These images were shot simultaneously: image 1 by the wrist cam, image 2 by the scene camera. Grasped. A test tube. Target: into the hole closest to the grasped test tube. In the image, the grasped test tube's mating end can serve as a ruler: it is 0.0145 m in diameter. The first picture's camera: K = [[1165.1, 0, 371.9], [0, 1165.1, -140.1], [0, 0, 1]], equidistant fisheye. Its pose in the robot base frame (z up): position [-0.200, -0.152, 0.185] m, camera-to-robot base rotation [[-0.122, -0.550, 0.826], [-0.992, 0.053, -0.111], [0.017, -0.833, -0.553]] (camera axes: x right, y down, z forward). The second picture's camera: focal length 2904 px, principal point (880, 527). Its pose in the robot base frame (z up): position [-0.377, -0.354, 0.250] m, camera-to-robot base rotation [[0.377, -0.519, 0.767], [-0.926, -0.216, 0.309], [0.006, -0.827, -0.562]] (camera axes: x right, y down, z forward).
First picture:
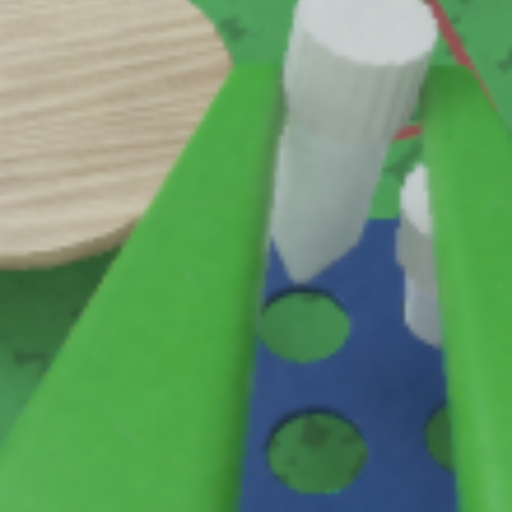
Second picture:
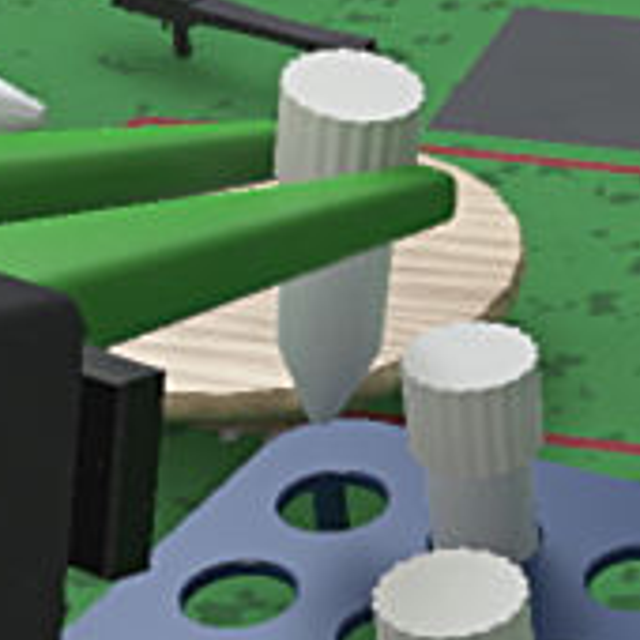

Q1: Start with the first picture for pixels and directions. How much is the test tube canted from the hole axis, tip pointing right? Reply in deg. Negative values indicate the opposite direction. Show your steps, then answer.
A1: Tip at (299, 273)
50 mm back along its center line: (364, 31)
If it were straight, that would be at (289, 37)
The difference has a component of 75.4 px right
At about 7.93 px/mm, that's 75.4 / 7.93 = 9.5 mm
Its upper end leans asin(9.5 / 50) = 11° that way, so its tip points left
Answer: -11
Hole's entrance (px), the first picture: (303, 322)
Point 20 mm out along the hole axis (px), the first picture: (300, 249)
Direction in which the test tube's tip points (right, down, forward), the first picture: [-0.20, 0.84, 0.50]
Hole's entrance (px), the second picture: (333, 500)
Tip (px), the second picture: (321, 416)
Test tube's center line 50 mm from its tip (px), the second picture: (351, 100)
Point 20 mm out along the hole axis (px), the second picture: (318, 378)
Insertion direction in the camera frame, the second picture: [-0.01, 0.83, 0.56]
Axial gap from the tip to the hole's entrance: 13.9 mm
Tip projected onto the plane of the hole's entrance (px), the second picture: (331, 500)
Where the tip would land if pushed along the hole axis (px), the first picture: (302, 322)

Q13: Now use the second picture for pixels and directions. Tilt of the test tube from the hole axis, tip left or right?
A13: Left

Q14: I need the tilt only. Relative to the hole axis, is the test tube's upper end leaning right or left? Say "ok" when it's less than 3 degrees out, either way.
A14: Right
